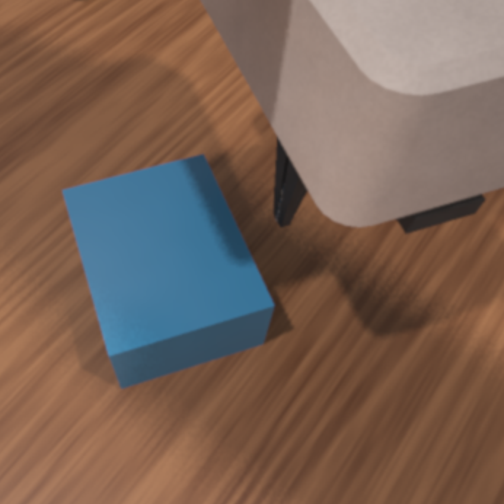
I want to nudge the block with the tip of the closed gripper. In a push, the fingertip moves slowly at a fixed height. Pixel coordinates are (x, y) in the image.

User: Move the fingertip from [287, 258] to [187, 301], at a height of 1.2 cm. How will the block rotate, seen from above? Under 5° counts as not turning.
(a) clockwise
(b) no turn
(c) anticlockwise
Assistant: a
